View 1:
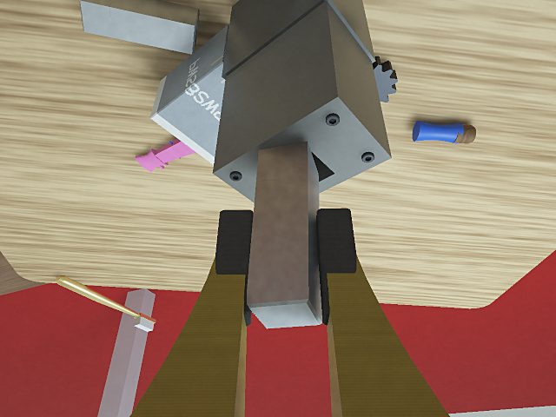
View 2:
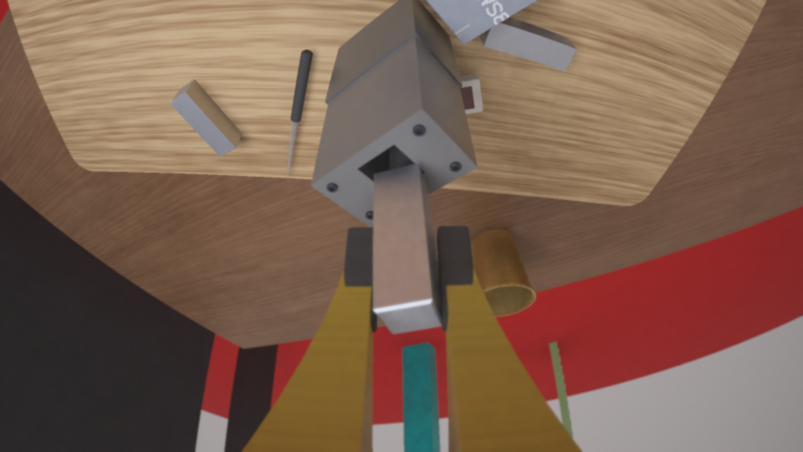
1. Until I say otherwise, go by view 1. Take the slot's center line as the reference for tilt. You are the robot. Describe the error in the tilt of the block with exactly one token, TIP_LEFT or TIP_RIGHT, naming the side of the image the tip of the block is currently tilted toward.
TIP_RIGHT
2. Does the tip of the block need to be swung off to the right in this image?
No.
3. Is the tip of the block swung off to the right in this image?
Yes.
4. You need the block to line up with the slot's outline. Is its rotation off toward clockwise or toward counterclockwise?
It's off toward clockwise.
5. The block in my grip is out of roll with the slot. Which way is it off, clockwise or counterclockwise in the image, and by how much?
Clockwise, by 23°.
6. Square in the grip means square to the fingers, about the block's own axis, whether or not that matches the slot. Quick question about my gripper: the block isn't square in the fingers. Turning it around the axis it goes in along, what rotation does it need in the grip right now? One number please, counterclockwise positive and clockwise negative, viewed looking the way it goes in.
-15°
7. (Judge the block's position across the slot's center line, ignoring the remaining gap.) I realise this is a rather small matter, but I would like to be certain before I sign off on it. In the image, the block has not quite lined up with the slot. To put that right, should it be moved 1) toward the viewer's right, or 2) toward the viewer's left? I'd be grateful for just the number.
1
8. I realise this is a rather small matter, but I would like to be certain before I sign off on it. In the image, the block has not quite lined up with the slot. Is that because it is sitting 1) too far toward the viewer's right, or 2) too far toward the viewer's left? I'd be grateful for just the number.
2
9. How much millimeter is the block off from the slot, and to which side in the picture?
3.5 mm to the left
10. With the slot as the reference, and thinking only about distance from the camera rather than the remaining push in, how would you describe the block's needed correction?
Further from the camera
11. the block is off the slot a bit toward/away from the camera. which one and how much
toward, 5.7 mm
